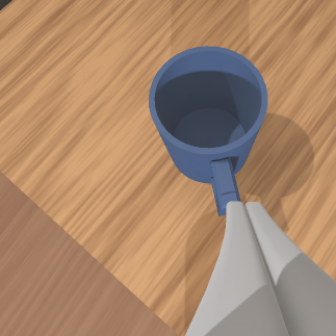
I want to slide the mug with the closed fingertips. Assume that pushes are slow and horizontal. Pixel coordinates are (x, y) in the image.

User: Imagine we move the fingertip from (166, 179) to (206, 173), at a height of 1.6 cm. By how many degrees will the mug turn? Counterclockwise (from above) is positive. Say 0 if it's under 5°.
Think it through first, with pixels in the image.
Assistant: In the image, it goes mostly right.
The center of mass is at (210, 135). Projected to the push's height, it's at (210, 144).
The push's line passes below the center of mass.
Pushing right, below the center of mass, turns it counterclockwise.
Answer: 22
